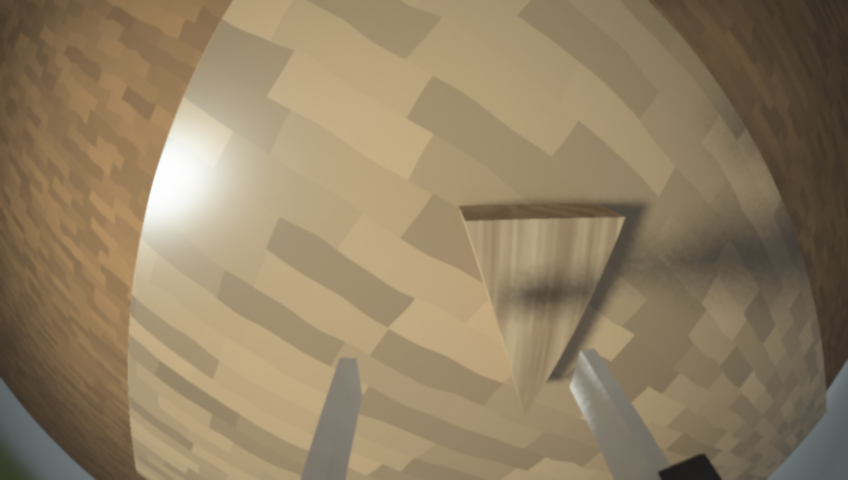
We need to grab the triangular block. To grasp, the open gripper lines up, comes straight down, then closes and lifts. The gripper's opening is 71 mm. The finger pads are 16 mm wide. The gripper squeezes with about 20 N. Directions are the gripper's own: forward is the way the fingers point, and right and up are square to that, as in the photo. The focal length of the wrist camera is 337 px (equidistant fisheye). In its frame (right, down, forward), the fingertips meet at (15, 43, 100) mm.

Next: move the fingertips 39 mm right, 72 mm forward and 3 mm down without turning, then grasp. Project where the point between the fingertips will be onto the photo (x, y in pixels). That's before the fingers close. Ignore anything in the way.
(527, 283)

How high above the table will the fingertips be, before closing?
7 mm

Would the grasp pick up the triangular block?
Yes.

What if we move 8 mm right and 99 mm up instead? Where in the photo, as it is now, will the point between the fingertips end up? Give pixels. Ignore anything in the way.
(518, 31)

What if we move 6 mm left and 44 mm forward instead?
(445, 308)
